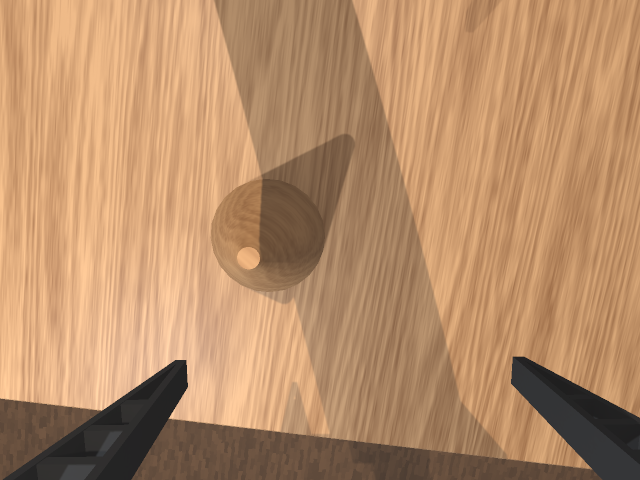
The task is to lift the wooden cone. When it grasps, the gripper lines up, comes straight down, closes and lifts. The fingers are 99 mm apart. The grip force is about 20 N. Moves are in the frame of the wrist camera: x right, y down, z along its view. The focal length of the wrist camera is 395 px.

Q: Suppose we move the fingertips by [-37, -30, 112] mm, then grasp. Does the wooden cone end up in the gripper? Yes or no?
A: Yes
